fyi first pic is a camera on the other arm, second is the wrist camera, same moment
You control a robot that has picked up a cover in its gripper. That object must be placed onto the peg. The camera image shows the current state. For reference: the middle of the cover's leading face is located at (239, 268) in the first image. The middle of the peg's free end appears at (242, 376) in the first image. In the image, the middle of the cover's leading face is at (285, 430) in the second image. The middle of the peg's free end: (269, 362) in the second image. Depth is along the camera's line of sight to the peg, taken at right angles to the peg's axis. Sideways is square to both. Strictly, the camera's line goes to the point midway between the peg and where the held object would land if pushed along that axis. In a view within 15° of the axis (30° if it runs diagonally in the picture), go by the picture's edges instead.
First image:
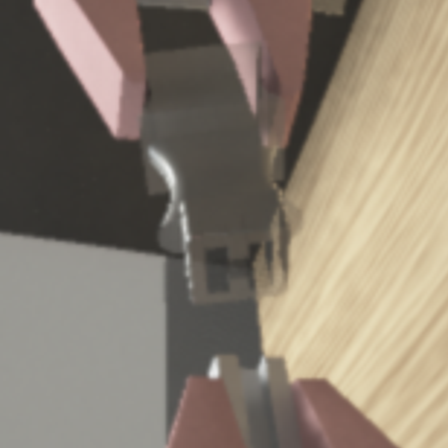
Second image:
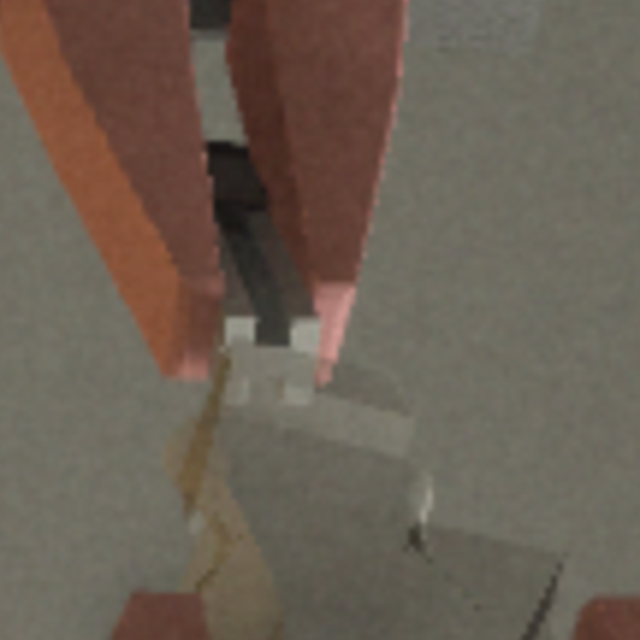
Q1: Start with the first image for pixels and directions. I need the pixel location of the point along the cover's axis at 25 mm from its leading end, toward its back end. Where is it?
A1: (220, 177)
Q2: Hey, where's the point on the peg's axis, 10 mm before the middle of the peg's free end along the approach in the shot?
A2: (234, 327)
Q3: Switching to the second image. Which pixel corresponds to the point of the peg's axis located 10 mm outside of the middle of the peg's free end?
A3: (283, 400)
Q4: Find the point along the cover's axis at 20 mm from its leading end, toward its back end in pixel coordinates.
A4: (320, 532)
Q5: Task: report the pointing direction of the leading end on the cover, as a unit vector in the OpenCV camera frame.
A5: [0.00, -0.50, 0.87]
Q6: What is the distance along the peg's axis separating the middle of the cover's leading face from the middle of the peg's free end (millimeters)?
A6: 21.5 mm
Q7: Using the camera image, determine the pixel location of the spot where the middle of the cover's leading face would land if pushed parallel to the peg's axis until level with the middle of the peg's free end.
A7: (254, 345)
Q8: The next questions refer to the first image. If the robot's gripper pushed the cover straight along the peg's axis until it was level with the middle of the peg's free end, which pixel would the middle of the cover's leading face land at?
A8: (258, 368)
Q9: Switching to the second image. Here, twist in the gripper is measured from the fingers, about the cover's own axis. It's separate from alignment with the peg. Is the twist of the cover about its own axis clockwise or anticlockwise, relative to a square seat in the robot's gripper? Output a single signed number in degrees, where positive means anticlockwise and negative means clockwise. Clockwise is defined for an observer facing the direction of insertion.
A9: -13
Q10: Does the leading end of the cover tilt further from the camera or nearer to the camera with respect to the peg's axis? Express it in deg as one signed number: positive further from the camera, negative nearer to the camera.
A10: 0
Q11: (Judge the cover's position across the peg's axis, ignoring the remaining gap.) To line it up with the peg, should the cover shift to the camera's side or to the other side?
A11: the other side
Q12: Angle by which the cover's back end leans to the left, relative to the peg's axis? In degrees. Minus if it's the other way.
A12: 0
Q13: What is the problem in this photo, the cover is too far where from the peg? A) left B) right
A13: A
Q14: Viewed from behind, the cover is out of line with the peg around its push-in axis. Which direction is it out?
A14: Clockwise
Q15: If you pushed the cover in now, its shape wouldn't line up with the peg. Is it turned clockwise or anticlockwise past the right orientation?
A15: It's turned clockwise past it.
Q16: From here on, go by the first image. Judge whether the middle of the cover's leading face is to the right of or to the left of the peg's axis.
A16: right
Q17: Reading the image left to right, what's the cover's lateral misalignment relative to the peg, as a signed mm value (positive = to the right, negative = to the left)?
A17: +2.6 mm
